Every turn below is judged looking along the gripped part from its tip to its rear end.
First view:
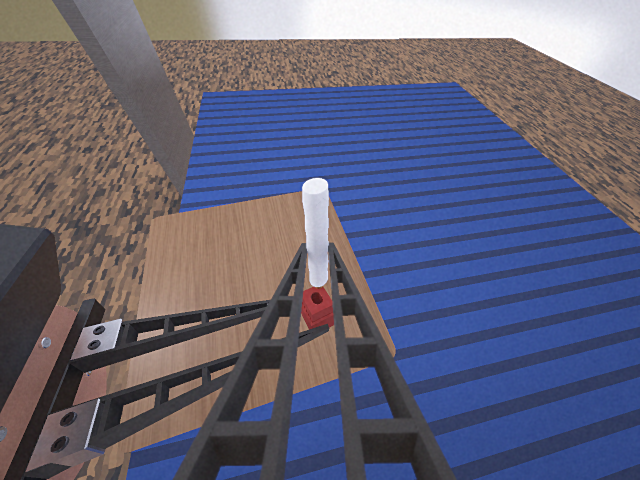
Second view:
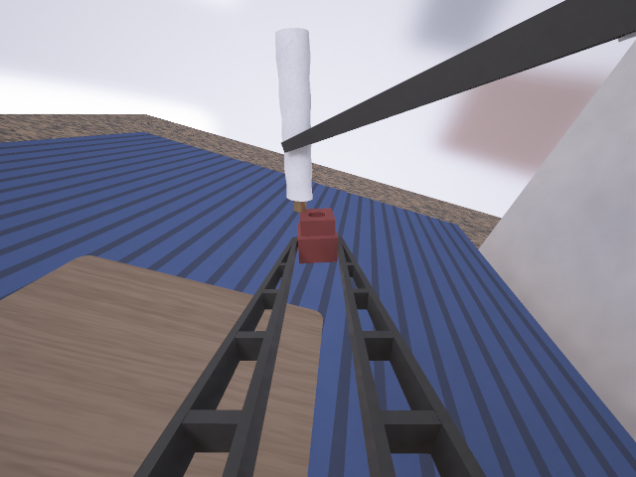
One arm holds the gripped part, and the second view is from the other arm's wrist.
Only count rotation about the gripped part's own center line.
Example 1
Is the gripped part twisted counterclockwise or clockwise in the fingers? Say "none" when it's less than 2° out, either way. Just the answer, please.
Counterclockwise
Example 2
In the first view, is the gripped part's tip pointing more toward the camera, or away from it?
Away
